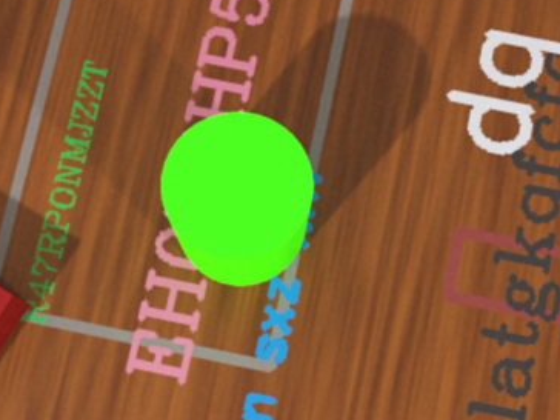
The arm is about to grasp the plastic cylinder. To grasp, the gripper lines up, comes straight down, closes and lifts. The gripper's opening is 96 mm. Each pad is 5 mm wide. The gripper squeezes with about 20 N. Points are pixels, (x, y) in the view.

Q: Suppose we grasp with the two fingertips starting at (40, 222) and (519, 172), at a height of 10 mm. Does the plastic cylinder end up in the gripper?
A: Yes.
